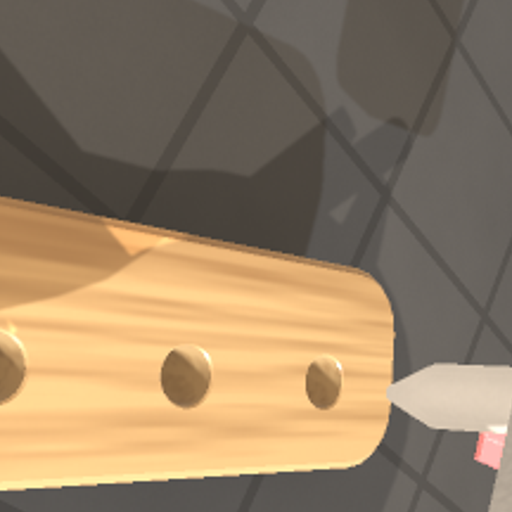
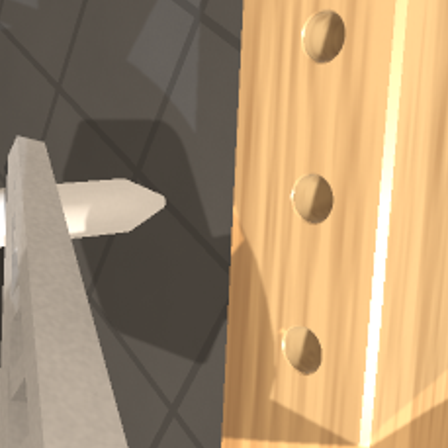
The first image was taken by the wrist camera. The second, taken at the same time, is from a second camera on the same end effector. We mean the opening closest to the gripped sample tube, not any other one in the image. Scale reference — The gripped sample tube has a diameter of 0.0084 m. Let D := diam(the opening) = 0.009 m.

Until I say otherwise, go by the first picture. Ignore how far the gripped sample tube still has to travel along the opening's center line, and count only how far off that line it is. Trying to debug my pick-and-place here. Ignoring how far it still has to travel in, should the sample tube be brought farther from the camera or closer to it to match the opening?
Closer

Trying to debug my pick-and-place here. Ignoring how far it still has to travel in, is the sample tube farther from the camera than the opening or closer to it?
Farther
